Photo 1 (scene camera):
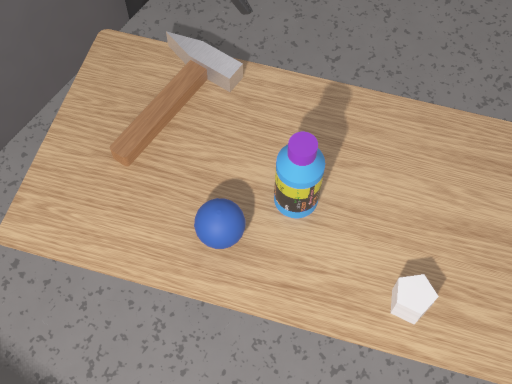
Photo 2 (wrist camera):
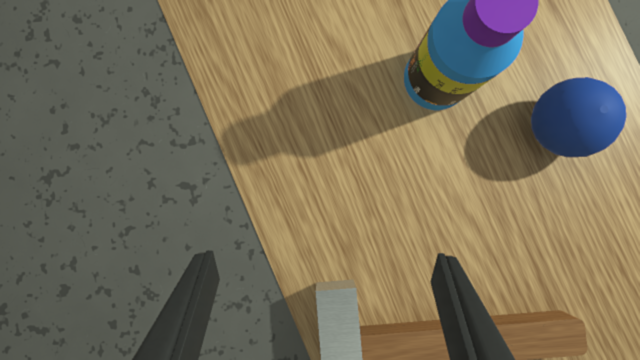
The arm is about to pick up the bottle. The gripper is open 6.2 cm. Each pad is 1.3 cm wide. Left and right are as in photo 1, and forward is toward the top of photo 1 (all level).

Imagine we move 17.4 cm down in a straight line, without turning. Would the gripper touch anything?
Yes
